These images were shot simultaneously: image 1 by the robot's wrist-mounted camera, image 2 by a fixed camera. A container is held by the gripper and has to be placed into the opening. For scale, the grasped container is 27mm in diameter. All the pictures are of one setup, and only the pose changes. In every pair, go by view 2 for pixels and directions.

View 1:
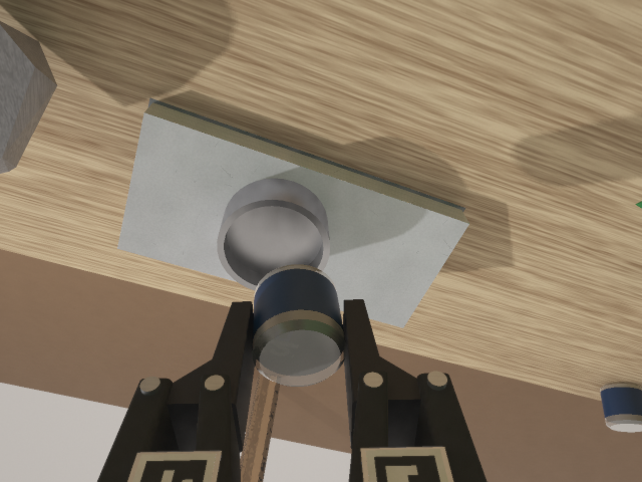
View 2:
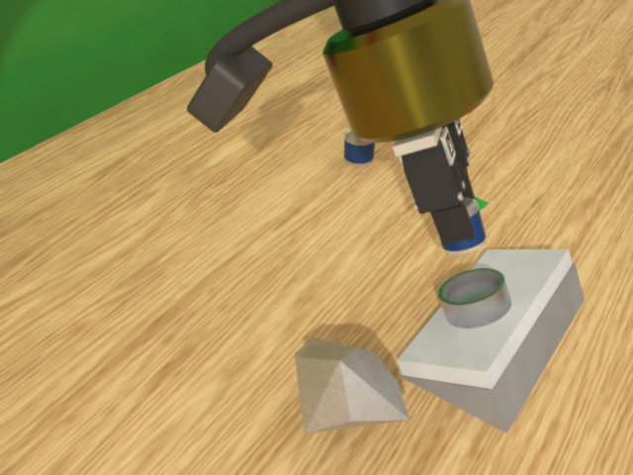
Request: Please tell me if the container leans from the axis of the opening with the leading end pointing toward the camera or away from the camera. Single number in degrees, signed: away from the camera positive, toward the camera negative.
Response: -3
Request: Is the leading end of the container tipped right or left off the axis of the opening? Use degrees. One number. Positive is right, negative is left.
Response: -2
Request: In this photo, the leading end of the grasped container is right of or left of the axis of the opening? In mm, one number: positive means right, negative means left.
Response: 4.2
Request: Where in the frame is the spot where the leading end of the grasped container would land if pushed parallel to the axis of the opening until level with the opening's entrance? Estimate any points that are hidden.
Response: [475, 278]
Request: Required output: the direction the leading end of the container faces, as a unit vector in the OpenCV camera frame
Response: [0.32, 0.89, 0.32]

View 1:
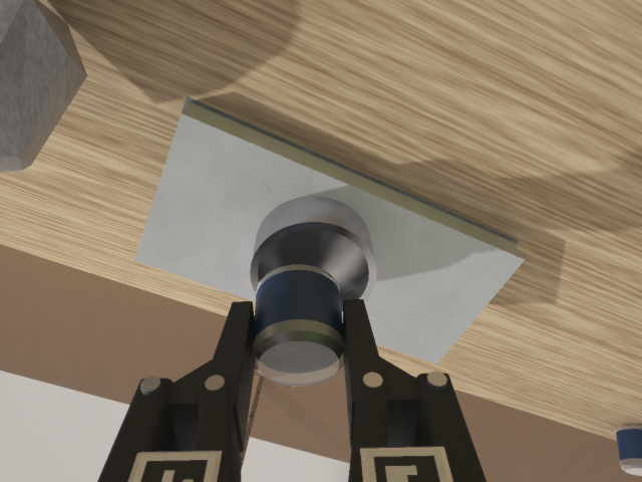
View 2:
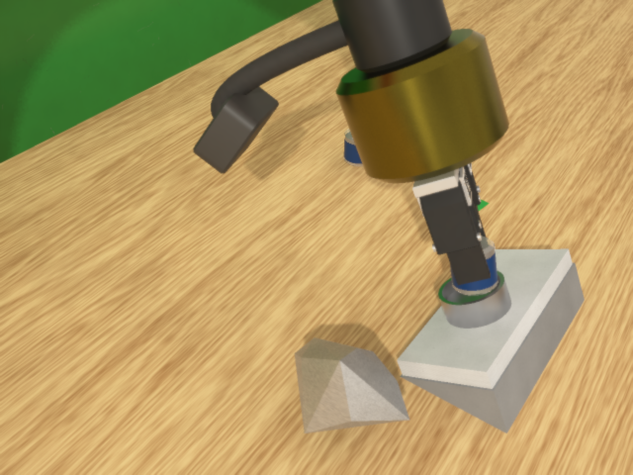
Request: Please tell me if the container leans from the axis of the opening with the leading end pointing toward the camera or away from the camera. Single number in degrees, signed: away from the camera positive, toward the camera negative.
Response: 0
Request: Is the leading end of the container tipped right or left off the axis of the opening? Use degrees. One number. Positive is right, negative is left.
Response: -10
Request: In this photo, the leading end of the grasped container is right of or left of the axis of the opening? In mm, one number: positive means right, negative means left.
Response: 2.5
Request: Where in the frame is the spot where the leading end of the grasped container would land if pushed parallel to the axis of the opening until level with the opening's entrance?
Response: [476, 289]
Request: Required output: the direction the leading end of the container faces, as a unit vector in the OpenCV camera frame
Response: [0.18, 0.90, 0.39]
